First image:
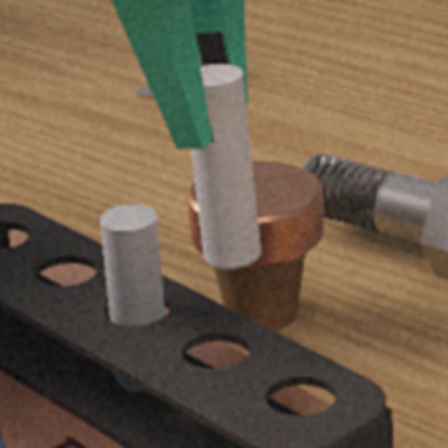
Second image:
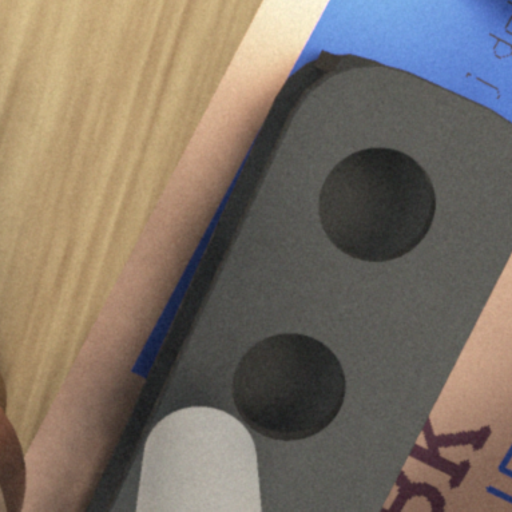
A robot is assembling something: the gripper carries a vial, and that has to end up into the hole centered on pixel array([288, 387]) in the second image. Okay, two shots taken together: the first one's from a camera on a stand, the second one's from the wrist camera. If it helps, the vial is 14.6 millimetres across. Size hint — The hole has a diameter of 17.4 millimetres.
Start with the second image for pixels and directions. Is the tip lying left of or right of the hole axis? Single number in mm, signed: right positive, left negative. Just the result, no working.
-13.6
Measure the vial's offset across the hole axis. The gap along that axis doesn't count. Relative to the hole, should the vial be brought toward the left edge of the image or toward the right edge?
It should be brought toward the right edge.
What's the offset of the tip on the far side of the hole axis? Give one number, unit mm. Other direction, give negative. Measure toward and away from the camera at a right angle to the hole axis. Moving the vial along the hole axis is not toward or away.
-1.9
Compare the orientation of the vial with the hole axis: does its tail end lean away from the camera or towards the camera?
Away
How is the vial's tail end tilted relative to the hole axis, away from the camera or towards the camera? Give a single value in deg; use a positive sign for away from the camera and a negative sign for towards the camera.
+3
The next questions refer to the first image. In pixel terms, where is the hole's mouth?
(215, 350)
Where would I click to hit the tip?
(232, 257)
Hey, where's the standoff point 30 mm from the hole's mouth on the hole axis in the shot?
(208, 247)
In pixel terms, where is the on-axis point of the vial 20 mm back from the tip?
(224, 186)
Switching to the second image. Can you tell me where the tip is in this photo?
(200, 454)
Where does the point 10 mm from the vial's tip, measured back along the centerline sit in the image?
(198, 501)
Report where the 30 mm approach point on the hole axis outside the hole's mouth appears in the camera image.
(316, 498)
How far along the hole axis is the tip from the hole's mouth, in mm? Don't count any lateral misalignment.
19.9 mm
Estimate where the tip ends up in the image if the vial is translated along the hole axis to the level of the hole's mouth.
(199, 387)
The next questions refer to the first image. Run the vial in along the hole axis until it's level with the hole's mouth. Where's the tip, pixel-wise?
(237, 324)
